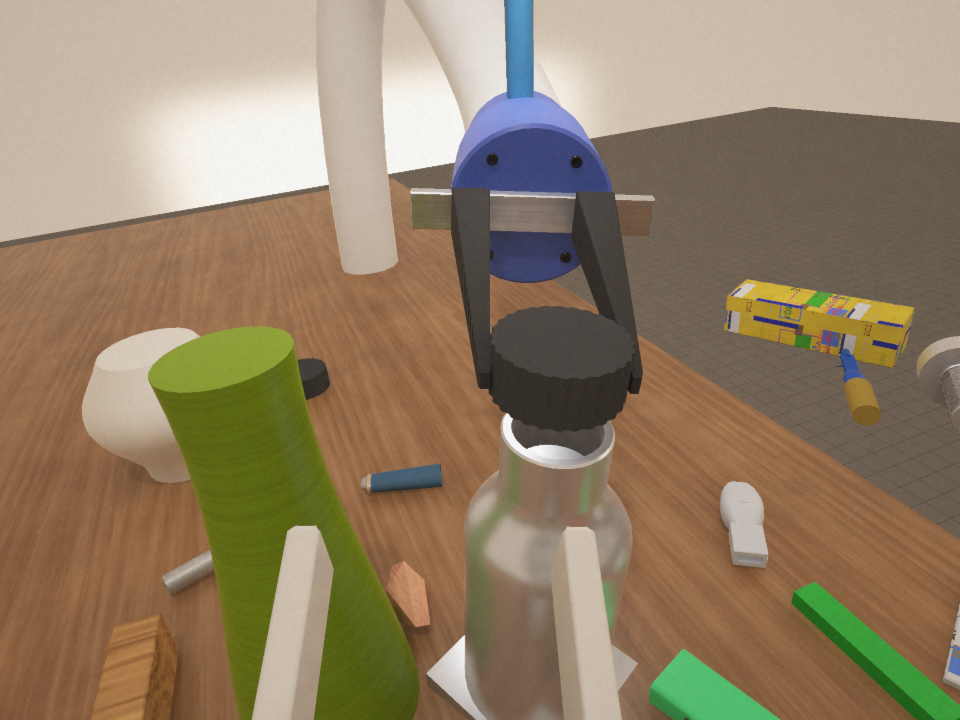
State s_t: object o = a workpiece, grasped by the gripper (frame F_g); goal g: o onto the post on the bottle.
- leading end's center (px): [556, 388]
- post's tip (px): [557, 427]
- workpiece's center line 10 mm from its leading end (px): [560, 356]
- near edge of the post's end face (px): [554, 464]
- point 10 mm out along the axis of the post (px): [560, 398]
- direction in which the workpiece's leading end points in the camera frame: [-0.03, 0.84, 0.53]
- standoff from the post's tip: 12.5 mm
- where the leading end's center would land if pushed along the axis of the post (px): [552, 426]
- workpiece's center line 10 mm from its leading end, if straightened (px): [559, 356]

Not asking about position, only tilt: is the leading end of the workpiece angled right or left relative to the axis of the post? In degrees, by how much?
left, 1 degree

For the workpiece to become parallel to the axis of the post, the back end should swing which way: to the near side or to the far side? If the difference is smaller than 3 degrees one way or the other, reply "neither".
neither

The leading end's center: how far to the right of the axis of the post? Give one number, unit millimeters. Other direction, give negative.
-1.4

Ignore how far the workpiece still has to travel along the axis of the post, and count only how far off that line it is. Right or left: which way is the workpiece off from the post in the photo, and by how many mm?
Left, 1.4 mm

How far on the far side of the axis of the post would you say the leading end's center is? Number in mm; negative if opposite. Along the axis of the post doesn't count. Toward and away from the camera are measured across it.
0.5
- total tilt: 2 degrees
